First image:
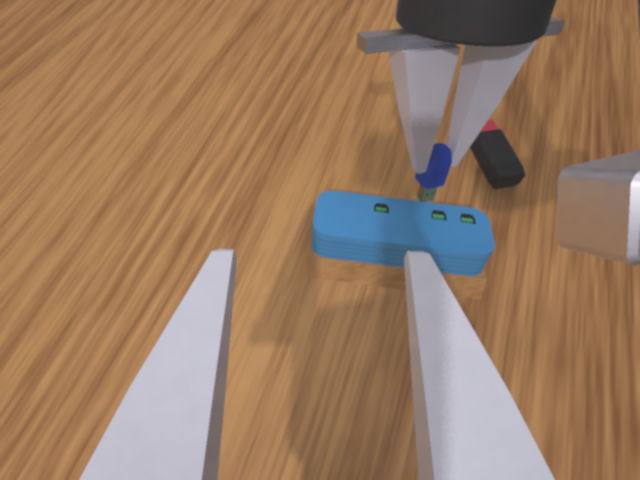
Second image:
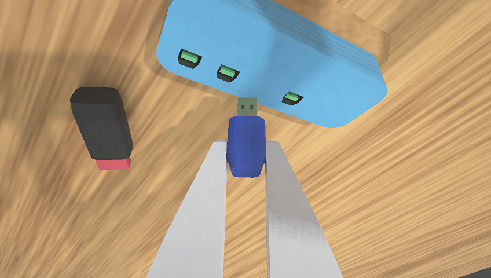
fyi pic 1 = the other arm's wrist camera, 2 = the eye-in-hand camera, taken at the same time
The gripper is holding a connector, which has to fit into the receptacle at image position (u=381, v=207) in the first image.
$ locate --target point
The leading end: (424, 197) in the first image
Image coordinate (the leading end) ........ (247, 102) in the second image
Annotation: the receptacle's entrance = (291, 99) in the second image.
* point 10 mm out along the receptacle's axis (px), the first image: (384, 194)
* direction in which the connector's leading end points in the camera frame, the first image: [-0.07, 0.69, 0.72]
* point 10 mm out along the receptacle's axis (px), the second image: (293, 115)
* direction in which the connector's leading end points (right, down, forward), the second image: [0.02, -0.85, 0.53]
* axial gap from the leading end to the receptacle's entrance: 9.7 mm
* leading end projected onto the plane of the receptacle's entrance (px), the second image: (247, 85)
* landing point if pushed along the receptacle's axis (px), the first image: (420, 210)
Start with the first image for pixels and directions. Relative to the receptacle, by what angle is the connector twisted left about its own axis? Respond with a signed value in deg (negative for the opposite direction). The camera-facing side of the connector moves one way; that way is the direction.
-27.4
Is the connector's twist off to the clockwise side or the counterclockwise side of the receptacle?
counterclockwise
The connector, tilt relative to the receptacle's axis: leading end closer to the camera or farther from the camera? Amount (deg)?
1.0° closer
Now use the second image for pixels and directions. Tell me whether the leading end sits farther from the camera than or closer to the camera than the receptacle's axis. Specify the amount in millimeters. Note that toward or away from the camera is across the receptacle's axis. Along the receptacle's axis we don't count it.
11.4 mm closer
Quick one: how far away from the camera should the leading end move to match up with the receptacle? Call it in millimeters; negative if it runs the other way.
11.4
